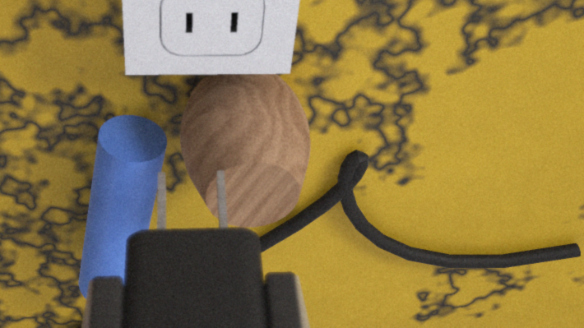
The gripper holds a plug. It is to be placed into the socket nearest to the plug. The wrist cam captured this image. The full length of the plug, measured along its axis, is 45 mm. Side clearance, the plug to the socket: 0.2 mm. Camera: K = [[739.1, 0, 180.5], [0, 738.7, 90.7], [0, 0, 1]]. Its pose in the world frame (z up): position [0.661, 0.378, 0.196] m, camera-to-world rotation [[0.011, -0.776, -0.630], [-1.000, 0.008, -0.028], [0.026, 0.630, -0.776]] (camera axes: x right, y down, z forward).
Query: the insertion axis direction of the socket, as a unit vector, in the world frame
[0.00, 0.00, -1.00]
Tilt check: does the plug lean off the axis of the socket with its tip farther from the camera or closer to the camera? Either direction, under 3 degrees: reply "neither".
closer
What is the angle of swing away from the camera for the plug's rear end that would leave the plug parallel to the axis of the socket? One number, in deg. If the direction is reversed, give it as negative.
-5
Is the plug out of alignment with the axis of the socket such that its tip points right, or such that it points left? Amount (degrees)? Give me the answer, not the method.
1 degree right
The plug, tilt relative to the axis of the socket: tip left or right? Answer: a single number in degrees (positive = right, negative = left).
1
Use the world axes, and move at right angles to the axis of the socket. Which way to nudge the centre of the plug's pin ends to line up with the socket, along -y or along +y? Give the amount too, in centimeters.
0.8 cm -y
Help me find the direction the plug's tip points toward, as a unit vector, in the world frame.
[0.08, -0.02, -1.00]
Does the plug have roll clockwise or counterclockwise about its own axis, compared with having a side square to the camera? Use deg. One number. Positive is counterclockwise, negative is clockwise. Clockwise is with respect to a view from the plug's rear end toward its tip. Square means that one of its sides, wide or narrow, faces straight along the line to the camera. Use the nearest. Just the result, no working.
0
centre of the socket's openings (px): [211, 22]
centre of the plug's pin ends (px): [191, 179]
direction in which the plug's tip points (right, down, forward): [-0.01, -0.69, 0.72]
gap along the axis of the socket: 6.1 cm
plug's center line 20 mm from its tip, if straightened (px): [194, 252]
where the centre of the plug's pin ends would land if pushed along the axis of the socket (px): [183, 24]
